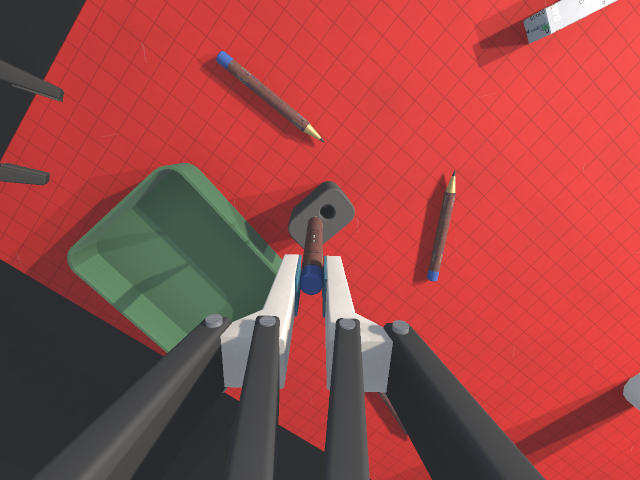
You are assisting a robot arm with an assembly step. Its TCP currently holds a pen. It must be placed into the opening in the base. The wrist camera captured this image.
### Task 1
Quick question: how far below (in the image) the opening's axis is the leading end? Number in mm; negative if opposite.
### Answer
-0.1
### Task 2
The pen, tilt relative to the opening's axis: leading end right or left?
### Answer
right
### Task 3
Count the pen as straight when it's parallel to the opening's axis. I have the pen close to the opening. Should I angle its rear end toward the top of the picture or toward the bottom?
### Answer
Top
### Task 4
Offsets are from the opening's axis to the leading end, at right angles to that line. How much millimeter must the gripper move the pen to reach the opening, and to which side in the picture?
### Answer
9.6 mm to the right
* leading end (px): (315, 216)
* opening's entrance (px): (327, 212)
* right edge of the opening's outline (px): (334, 212)
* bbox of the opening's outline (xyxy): [320, 205, 334, 219]
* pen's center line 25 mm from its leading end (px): (314, 225)
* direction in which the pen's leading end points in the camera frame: [0.01, -0.32, 0.95]
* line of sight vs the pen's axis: 15.5°
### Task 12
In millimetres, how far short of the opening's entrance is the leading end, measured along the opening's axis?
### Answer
Unclear from nearly end-on: roughly 9 to 35 mm. A side view would help.
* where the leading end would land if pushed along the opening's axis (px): (315, 212)
